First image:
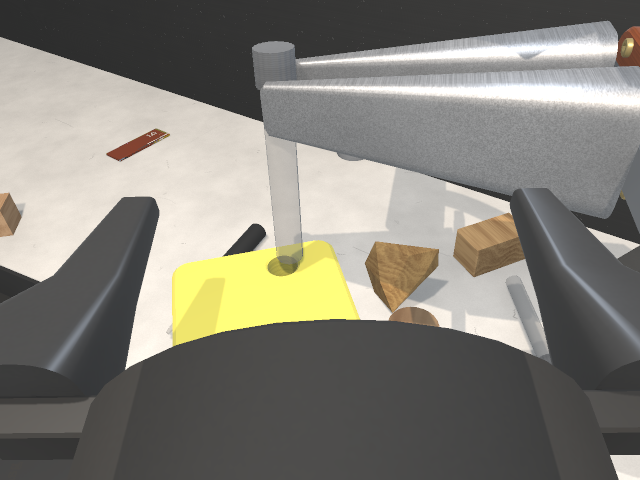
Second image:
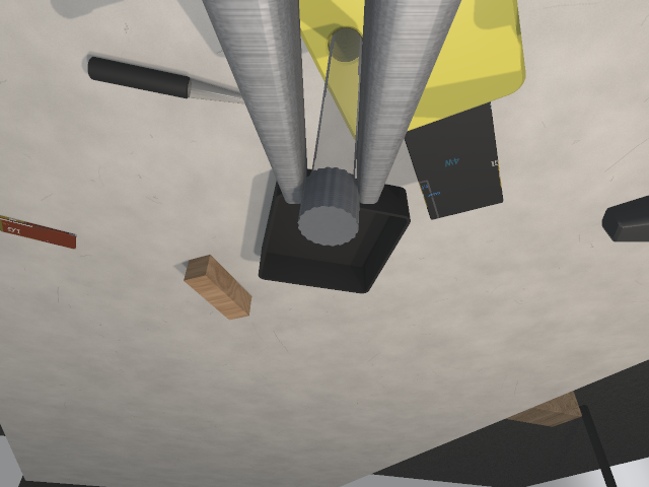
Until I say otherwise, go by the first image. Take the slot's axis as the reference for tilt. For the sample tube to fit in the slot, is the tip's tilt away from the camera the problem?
No

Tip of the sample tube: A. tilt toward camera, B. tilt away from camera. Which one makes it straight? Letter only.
B

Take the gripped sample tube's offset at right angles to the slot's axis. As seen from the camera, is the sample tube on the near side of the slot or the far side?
near

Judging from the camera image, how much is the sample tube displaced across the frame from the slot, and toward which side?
3.0 mm toward the right

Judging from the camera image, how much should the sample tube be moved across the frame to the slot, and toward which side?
3.0 mm toward the left

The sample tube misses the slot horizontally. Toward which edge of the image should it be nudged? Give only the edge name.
left
